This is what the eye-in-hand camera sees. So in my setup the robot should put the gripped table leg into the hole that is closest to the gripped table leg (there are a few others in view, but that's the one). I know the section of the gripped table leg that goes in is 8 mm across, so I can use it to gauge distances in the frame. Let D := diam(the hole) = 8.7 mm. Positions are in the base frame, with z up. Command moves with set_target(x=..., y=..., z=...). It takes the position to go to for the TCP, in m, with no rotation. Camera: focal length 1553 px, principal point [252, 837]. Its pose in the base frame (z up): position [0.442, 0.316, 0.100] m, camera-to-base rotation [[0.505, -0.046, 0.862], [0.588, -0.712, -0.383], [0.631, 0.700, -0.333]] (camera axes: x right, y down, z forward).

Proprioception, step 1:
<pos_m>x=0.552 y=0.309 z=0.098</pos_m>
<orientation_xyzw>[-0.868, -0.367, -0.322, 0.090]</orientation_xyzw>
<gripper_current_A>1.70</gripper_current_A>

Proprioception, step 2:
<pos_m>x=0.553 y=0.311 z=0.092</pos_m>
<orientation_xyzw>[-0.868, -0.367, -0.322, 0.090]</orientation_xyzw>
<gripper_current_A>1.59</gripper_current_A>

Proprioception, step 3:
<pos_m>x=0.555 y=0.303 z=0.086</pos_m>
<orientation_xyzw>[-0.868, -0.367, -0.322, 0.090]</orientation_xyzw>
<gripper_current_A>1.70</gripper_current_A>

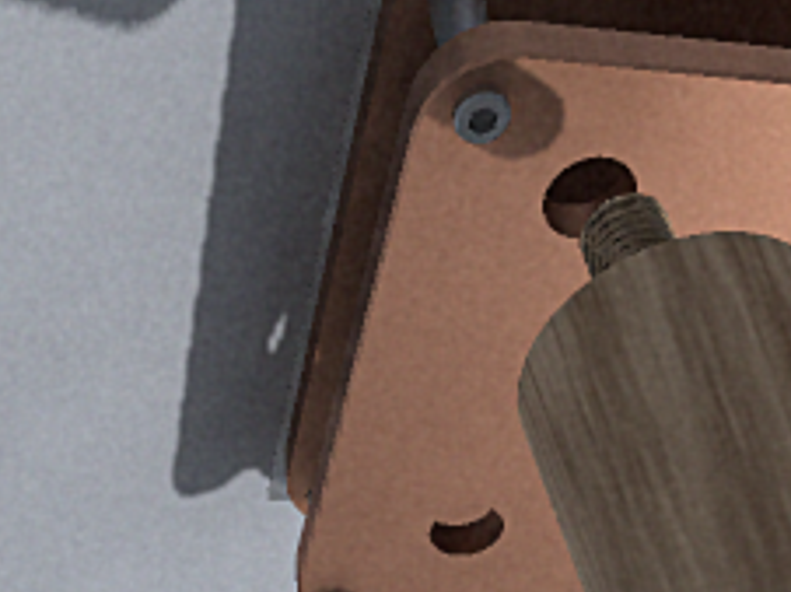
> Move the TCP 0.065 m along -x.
set_target(x=0.490, y=0.303, z=0.086)
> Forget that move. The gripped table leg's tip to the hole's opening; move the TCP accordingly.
set_target(x=0.560, y=0.303, z=0.079)
